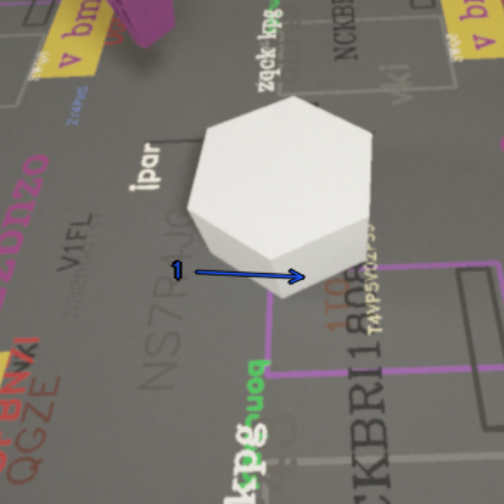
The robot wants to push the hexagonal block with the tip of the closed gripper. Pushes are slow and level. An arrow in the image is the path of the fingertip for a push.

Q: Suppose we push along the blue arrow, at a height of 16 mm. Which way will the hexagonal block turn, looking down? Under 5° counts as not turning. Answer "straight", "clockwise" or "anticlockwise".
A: anticlockwise
